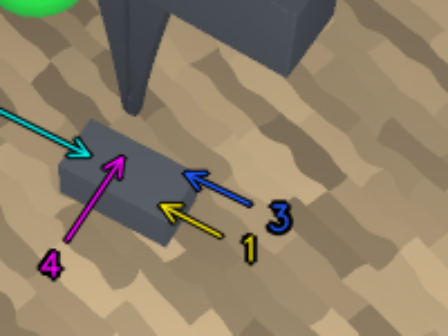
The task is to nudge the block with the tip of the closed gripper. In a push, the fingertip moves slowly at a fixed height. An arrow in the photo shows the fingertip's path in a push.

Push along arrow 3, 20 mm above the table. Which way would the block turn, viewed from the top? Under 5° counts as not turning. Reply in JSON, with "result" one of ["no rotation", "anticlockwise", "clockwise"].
{"result": "anticlockwise"}
